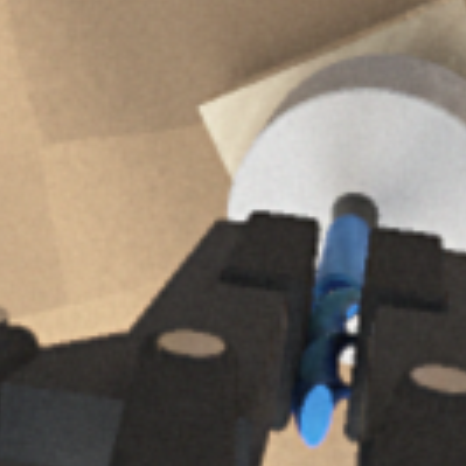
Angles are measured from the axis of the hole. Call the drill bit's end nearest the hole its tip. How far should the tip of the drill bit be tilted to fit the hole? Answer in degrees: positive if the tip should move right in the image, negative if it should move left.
+3°
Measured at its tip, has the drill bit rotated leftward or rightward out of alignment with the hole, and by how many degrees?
Leftward, 3°
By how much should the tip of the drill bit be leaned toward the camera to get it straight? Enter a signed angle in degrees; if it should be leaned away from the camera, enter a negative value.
7°
